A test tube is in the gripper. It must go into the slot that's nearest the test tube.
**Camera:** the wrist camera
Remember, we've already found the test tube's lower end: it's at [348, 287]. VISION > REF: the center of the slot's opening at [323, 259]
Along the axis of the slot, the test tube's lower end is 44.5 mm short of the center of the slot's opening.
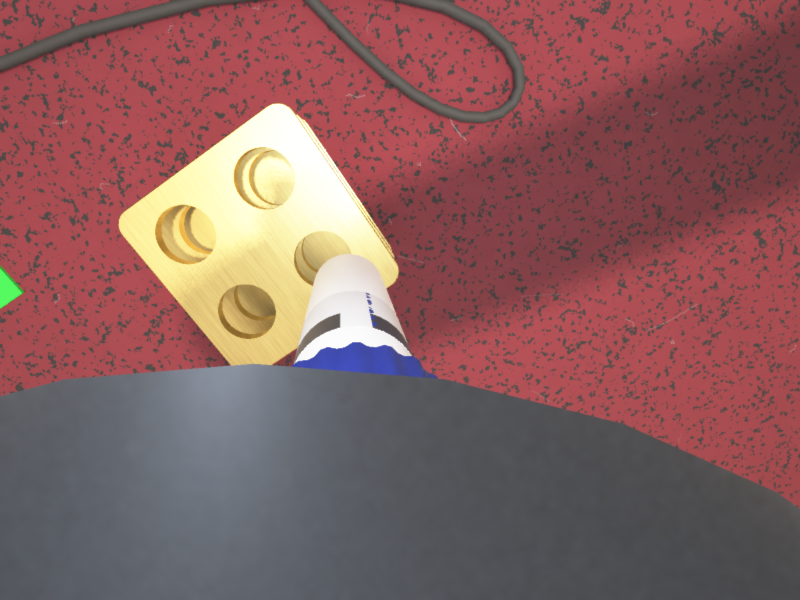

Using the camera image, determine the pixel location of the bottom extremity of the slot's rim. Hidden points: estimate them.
[324, 288]
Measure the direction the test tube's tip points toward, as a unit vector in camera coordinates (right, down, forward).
[-0.10, -0.25, 0.96]
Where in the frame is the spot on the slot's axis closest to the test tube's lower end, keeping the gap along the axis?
[314, 279]
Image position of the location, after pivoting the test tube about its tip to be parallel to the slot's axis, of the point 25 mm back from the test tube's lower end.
[346, 304]
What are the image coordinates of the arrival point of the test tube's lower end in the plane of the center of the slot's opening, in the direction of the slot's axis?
[351, 266]
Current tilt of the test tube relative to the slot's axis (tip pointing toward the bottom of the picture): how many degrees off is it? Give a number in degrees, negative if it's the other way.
0
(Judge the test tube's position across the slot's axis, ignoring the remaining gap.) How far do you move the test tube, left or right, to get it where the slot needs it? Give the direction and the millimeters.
13 mm left
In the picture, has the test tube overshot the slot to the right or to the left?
It has overshot to the right.
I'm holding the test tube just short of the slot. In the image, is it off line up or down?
down
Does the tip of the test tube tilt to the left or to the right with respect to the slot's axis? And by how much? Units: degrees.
2° left
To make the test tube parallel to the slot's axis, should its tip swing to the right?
yes
